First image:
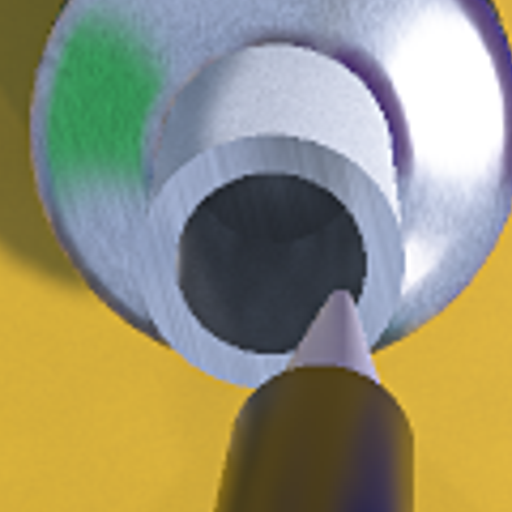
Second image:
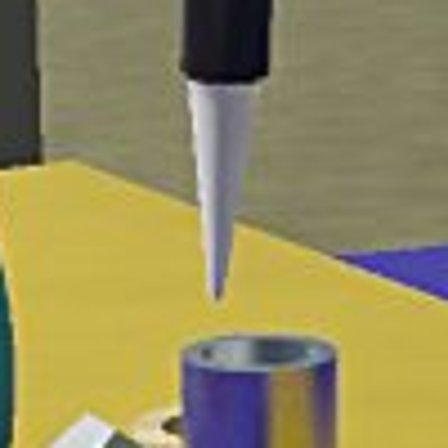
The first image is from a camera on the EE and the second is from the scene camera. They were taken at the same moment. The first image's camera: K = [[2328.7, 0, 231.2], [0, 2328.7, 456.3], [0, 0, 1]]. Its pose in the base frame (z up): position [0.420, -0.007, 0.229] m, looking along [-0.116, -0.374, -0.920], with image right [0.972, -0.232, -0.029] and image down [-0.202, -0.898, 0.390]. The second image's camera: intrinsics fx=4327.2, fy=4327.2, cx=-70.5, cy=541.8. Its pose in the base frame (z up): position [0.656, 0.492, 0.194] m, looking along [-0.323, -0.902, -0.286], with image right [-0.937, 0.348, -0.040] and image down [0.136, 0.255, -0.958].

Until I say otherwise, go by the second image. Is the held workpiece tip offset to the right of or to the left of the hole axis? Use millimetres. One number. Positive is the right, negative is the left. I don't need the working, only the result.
-5.8

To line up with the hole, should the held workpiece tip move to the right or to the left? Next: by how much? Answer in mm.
Right, 5.8 mm

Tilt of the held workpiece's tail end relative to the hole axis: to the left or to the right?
Right

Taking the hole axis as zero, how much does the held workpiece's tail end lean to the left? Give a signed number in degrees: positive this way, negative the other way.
-3.2
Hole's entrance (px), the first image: (271, 264)
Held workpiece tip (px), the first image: (340, 302)
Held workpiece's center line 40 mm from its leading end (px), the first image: (316, 489)
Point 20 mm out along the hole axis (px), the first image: (267, 345)
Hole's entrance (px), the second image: (258, 352)
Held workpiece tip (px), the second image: (216, 297)
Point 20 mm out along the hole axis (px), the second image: (255, 217)
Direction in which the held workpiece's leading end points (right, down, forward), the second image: [-0.02, 0.96, 0.29]
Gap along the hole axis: 8.5 mm
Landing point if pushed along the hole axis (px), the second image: (218, 354)
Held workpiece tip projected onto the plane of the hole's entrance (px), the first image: (339, 269)
